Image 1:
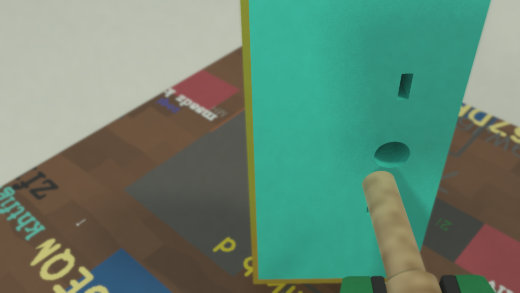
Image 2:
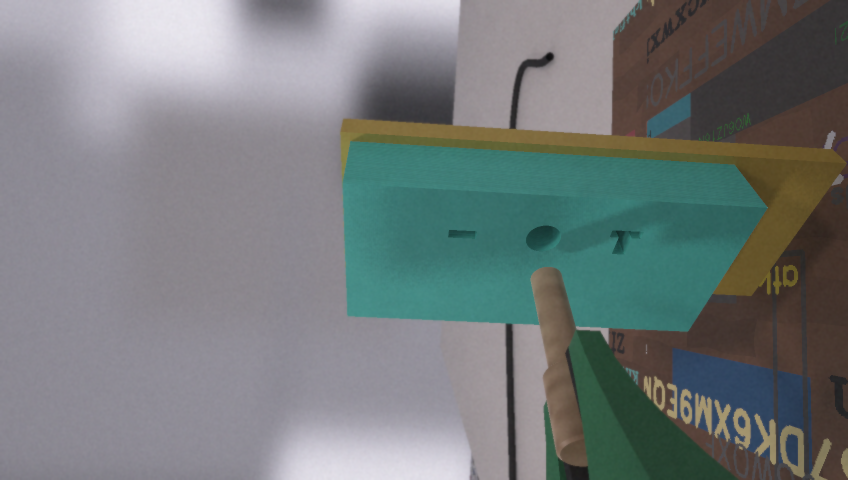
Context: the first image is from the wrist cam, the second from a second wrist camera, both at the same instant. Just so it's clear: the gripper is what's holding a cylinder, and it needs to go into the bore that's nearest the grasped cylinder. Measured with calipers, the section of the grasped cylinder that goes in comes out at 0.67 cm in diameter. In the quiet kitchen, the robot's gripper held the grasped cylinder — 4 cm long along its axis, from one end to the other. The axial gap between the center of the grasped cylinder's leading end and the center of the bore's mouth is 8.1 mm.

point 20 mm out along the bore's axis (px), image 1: (411, 227)
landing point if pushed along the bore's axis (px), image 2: (540, 252)
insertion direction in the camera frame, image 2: [0.00, -0.67, 0.74]
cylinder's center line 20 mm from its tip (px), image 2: (563, 352)
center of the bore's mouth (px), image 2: (543, 238)
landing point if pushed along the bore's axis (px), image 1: (372, 156)
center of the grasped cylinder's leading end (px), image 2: (546, 278)
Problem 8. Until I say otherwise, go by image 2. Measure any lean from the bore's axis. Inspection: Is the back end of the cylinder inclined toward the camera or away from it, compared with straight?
The back end is inclined 3° toward the camera.
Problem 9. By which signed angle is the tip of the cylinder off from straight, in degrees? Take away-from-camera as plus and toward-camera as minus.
+3°
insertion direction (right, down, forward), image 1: [0.00, -0.67, 0.74]
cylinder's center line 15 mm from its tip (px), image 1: (395, 240)
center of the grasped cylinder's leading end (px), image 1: (378, 182)
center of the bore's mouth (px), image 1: (392, 155)
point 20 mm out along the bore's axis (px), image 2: (560, 307)
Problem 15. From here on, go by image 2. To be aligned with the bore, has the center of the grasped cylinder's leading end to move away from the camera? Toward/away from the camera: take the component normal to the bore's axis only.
no
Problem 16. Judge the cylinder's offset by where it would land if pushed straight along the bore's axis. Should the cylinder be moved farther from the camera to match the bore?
No
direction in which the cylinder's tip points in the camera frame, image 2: [0.02, -0.63, 0.78]
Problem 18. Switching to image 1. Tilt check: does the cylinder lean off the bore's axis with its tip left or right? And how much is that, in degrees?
left, 3 degrees
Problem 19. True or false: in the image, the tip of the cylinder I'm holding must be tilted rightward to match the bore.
True
